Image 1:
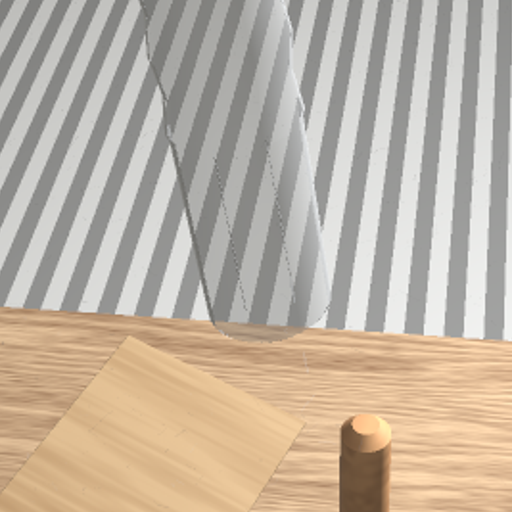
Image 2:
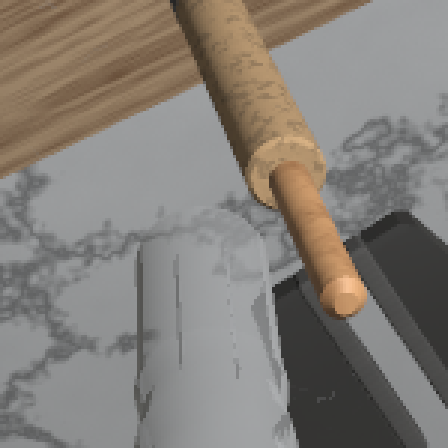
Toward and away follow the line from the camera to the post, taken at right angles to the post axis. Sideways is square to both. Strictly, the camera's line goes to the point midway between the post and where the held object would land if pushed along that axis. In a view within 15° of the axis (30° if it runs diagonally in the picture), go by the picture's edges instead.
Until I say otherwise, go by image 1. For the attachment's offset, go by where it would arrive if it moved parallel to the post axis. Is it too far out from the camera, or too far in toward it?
Too far out from the camera, 14.7 mm.
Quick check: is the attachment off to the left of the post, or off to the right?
It's off to the left.
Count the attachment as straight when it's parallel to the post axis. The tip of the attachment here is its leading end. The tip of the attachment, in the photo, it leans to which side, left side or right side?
right
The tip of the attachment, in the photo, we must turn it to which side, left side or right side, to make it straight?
left
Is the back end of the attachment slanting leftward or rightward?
It slants leftward.
